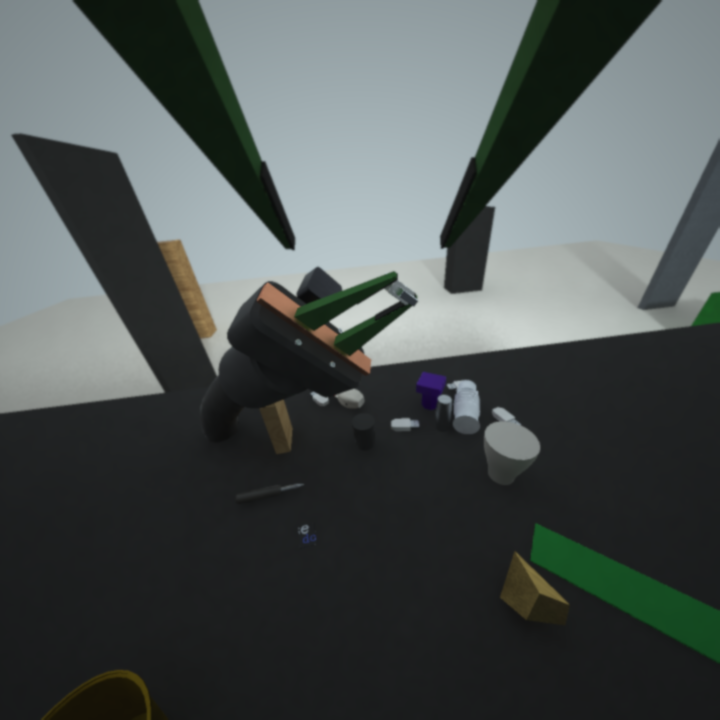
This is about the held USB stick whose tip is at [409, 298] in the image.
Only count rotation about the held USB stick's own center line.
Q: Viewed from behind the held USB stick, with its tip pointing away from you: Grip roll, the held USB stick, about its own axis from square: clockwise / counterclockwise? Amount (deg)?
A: 9° clockwise

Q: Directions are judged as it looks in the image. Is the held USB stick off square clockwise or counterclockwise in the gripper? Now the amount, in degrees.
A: 9° counterclockwise
